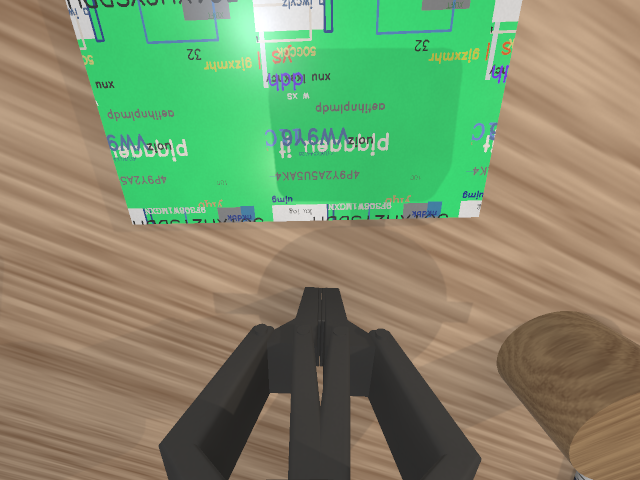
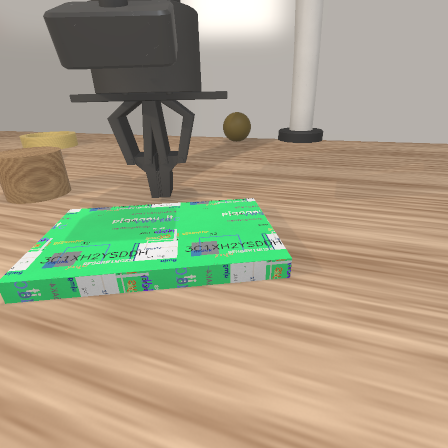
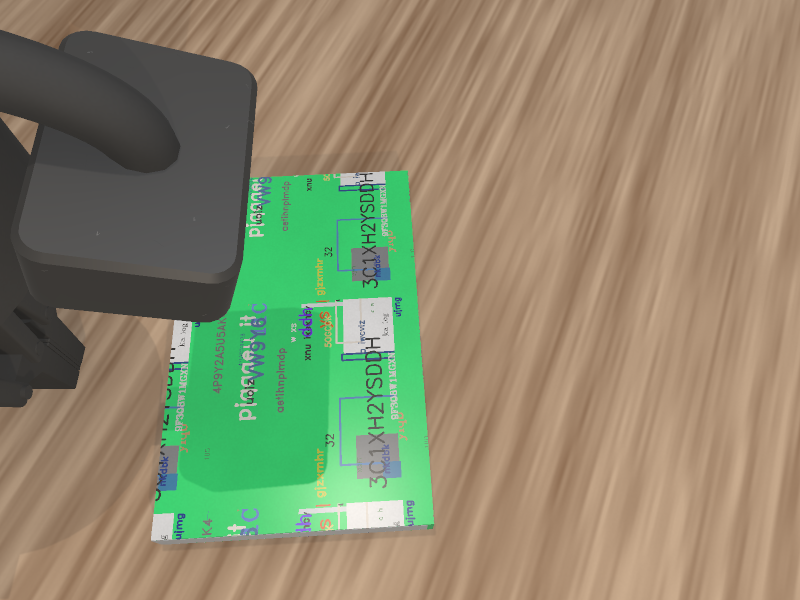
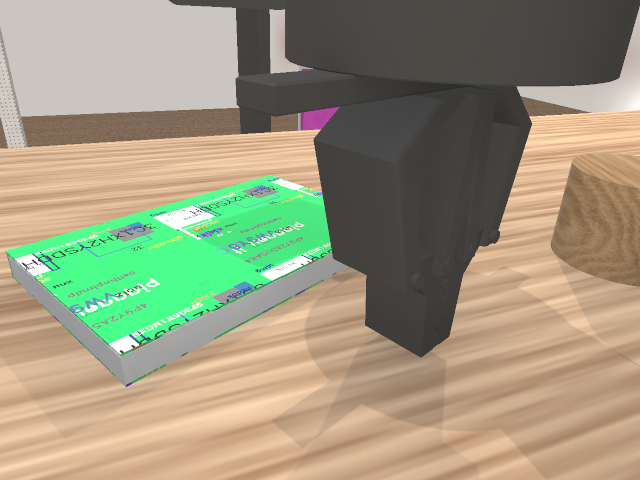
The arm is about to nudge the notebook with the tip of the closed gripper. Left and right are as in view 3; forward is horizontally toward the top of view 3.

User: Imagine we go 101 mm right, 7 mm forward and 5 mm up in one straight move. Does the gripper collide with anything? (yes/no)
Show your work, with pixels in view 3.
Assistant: Path of the gripper's tip: [49, 367] to [314, 343]
Height above the table: 5 mm to 10 mm
After 36 mm, a finger hits the notebook at [173, 331].
Answer: yes
